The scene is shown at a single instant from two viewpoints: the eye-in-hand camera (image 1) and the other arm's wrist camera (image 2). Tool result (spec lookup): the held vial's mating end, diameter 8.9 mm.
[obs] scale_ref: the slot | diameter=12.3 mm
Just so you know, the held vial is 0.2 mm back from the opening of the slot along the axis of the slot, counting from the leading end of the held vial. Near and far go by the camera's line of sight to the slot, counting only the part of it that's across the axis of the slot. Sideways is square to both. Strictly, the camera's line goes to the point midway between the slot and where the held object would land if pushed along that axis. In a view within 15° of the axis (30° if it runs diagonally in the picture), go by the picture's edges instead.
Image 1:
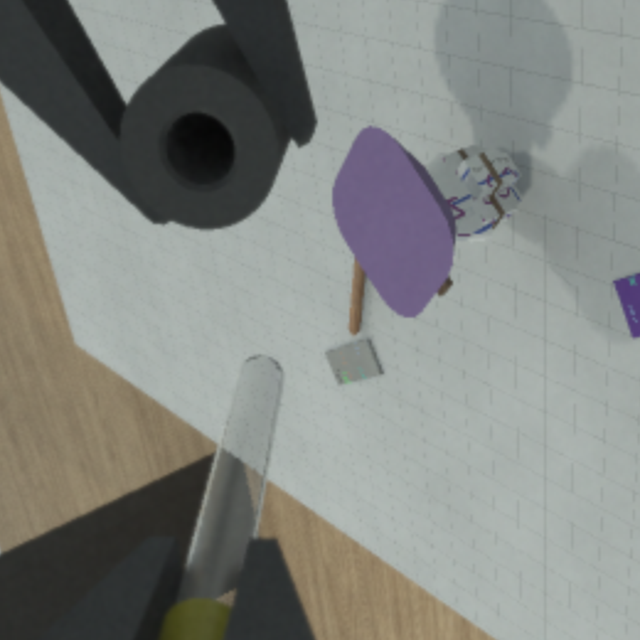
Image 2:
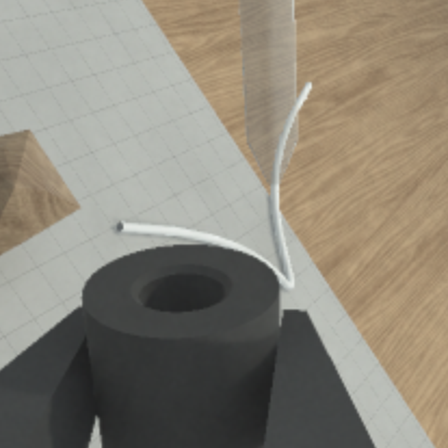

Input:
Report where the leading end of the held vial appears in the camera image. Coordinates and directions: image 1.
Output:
(264, 360)
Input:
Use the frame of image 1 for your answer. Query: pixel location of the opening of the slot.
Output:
(199, 150)
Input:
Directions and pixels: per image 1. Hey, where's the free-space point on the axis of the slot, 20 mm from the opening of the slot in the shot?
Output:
(179, 181)
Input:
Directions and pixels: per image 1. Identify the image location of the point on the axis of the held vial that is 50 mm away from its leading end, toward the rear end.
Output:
(236, 487)
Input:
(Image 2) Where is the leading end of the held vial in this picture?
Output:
(273, 182)
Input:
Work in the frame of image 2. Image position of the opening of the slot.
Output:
(182, 287)
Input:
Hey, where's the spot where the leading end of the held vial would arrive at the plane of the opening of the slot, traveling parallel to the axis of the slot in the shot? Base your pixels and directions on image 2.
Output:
(273, 183)
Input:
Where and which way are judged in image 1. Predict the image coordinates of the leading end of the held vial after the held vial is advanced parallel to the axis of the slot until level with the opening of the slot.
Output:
(265, 359)
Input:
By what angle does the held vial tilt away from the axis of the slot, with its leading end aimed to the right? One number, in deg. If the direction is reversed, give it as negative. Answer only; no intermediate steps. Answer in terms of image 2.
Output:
1
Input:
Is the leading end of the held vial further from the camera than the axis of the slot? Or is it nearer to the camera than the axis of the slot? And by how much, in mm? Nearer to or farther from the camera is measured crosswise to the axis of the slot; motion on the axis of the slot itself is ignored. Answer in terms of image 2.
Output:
further, 37.4 mm
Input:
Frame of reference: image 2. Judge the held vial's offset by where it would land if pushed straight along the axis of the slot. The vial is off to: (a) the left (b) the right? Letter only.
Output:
b
